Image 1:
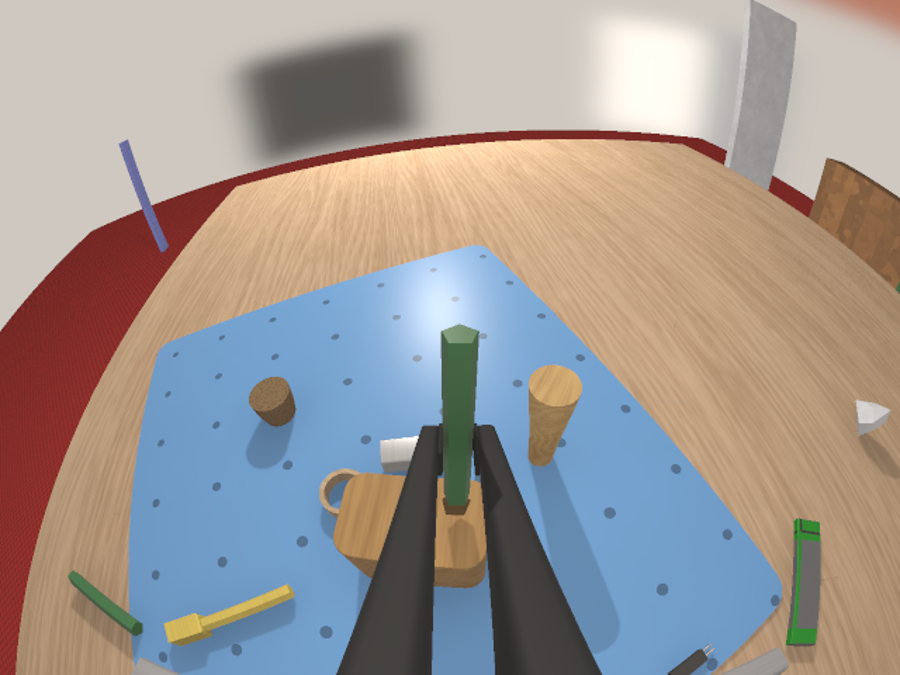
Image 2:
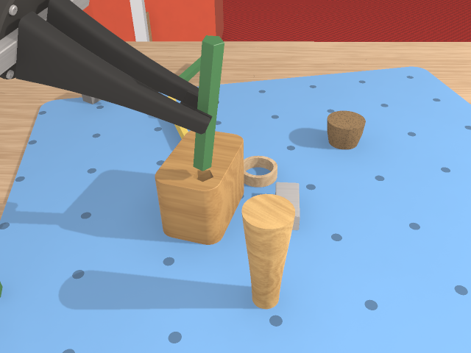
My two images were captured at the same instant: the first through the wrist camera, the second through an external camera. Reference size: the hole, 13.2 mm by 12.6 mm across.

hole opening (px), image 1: [455, 503]
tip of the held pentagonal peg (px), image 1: [456, 496]
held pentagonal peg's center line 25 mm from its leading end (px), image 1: [457, 461]
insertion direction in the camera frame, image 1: [0.07, 0.74, 0.67]
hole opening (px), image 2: [203, 175]
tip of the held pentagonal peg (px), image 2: [202, 165]
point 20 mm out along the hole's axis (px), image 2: [201, 149]
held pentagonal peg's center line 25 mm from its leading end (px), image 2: [204, 133]
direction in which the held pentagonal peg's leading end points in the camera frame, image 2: [-0.12, 0.73, 0.67]
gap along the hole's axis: 8.4 mm
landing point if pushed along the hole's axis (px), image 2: [202, 176]
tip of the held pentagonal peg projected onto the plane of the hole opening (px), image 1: [457, 503]
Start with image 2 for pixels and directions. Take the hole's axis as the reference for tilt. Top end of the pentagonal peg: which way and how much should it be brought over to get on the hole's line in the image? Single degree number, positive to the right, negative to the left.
-7°
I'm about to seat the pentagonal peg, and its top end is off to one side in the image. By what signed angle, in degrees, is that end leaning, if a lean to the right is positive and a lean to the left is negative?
7°
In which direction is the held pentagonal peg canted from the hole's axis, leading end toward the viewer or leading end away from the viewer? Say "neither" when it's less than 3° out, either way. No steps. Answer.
away
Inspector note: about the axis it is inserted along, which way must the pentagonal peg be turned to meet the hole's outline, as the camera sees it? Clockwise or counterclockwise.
clockwise
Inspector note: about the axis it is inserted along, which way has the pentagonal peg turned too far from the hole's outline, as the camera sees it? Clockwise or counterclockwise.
counterclockwise
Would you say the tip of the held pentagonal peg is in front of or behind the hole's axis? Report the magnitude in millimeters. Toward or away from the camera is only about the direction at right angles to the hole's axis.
0.8 mm in front
